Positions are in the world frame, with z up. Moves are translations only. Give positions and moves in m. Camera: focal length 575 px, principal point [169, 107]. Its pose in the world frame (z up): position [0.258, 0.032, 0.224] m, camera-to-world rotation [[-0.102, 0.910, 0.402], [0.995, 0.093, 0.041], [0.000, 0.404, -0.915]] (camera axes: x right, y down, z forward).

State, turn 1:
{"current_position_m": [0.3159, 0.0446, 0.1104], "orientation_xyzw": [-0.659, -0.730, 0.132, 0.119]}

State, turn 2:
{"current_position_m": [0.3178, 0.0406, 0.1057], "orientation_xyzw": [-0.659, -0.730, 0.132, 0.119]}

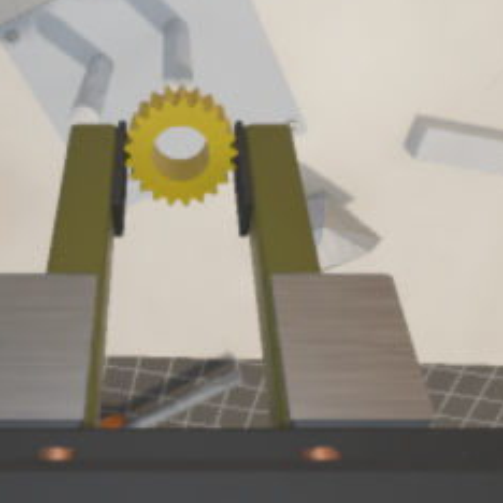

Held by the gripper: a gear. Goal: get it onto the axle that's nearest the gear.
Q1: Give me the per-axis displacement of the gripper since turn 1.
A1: [0.0019, -0.0040, -0.0047]
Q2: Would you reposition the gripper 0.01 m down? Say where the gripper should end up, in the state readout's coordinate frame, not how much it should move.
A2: [0.3178, 0.0406, 0.0957]
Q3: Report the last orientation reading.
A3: [-0.659, -0.730, 0.132, 0.119]
